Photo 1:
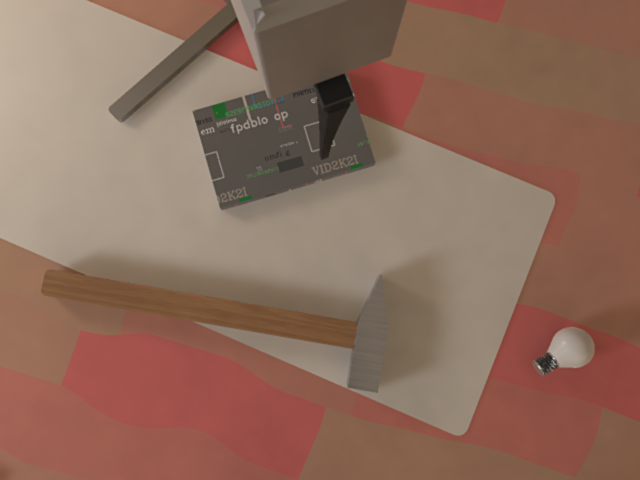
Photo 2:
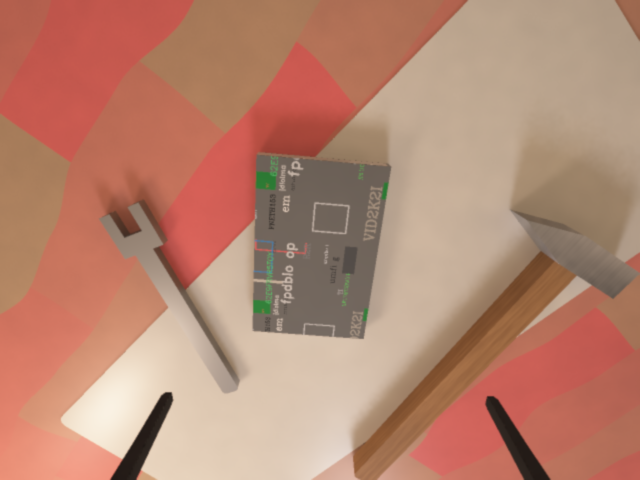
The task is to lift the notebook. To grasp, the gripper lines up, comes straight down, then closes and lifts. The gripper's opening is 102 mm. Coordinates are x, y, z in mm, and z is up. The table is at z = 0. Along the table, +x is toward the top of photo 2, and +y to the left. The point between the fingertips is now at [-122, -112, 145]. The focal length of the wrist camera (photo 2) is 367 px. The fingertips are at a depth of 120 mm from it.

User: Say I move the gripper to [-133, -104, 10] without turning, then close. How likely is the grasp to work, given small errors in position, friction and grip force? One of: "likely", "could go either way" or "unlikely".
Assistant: could go either way

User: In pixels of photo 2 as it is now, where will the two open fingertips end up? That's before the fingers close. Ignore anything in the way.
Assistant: [237, 255] and [388, 257]

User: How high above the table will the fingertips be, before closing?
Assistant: 10 mm
